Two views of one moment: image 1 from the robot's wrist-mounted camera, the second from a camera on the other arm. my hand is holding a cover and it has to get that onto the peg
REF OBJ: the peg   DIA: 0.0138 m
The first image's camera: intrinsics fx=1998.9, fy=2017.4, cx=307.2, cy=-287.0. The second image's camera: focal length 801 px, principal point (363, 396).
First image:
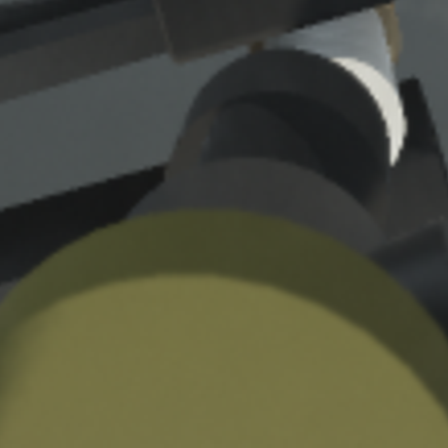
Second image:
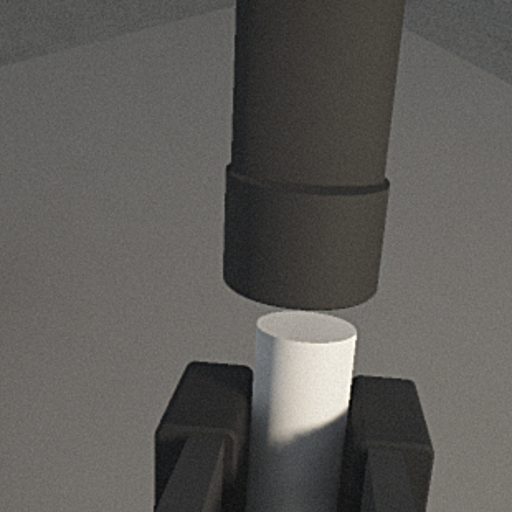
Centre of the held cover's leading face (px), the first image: (285, 150)
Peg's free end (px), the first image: (334, 126)
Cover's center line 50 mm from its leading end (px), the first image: (234, 384)
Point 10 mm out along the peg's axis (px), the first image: (337, 158)
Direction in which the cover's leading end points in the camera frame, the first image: [0.06, -0.11, 0.99]
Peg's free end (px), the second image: (306, 326)
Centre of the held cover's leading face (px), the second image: (300, 282)
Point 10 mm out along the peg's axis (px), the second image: (312, 255)
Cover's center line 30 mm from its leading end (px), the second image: (319, 28)
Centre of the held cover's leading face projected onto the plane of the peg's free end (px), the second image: (296, 336)
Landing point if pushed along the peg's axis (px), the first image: (285, 127)
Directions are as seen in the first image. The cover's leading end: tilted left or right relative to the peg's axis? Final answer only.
Right
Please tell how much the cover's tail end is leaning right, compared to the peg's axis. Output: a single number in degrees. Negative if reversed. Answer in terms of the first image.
-5
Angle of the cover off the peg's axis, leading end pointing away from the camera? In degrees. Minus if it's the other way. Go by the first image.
-1
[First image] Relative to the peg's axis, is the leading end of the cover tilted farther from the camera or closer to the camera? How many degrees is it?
Closer, 1°
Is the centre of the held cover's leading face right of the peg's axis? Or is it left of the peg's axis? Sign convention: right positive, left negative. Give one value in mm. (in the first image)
-4.8
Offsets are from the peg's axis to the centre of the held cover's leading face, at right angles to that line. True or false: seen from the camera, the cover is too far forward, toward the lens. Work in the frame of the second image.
True
